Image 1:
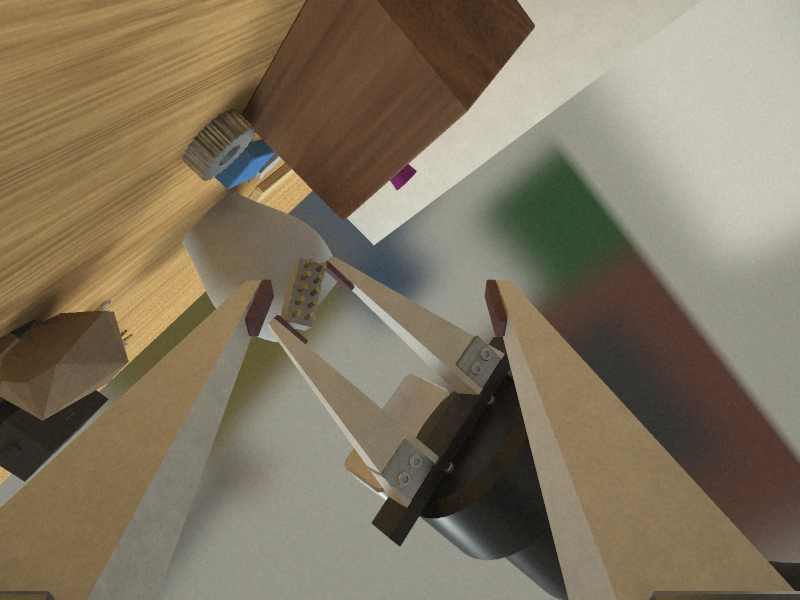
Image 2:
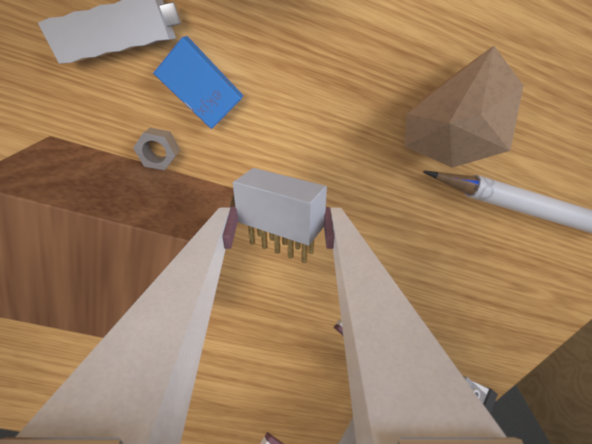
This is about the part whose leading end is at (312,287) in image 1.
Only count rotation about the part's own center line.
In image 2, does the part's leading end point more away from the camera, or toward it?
Away
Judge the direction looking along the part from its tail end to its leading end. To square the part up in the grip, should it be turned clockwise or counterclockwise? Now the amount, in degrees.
Counterclockwise, 27.9 degrees
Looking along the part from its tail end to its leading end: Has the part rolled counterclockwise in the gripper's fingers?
No
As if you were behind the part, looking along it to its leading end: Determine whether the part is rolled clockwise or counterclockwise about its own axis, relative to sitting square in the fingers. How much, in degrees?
Clockwise, 27.9 degrees
